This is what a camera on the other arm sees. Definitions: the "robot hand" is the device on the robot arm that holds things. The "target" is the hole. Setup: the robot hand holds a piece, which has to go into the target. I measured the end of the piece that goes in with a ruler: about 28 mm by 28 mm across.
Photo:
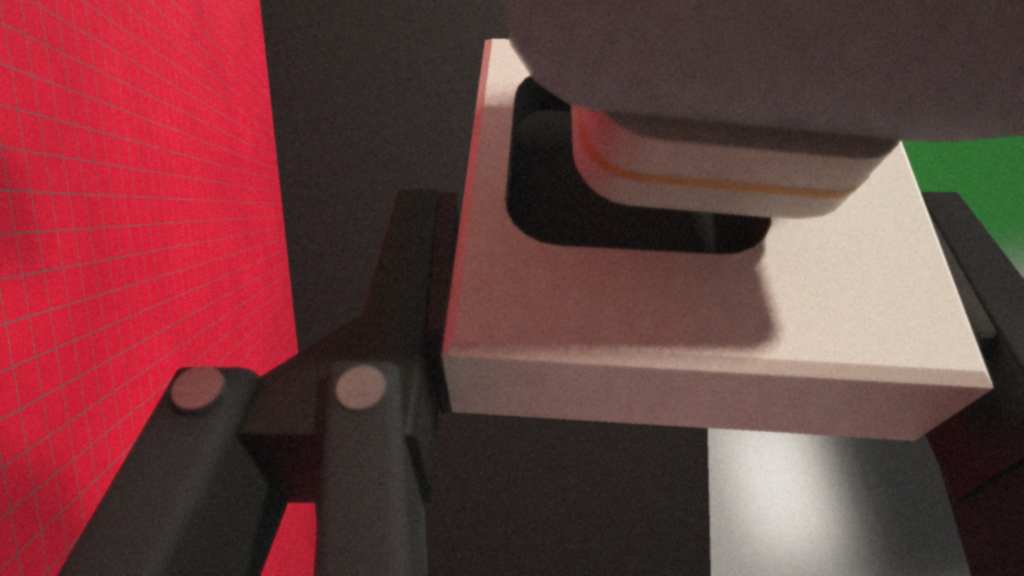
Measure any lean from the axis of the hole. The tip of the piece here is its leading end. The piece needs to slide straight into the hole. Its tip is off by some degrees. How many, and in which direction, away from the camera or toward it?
2 degrees, away from the camera.
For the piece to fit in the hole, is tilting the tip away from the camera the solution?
No
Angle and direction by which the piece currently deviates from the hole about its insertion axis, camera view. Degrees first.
3° counterclockwise
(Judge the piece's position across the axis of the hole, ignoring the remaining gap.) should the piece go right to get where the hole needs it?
no
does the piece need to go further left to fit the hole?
yes
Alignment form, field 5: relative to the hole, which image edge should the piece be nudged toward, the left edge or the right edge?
Left edge
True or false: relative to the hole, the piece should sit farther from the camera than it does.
True
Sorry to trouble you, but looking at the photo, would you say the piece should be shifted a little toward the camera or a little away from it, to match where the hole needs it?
away
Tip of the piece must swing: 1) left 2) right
2
